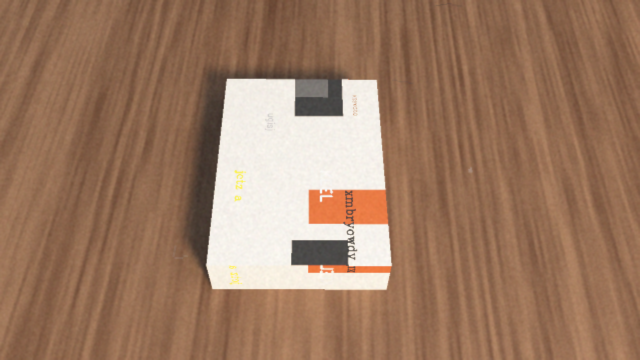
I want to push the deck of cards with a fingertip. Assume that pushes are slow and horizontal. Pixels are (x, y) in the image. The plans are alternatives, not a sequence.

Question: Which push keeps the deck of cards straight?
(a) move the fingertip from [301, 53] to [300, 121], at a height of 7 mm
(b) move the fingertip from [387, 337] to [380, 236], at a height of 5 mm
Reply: (a)

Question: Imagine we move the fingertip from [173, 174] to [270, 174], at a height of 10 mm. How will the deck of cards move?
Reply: It slides along with almost no turn.

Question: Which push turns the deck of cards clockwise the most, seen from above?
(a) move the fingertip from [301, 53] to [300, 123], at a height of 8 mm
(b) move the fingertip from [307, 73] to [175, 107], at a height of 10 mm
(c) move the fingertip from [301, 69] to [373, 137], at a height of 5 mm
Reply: (c)

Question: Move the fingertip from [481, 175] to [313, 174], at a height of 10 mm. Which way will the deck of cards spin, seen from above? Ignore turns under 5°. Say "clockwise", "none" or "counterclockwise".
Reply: none
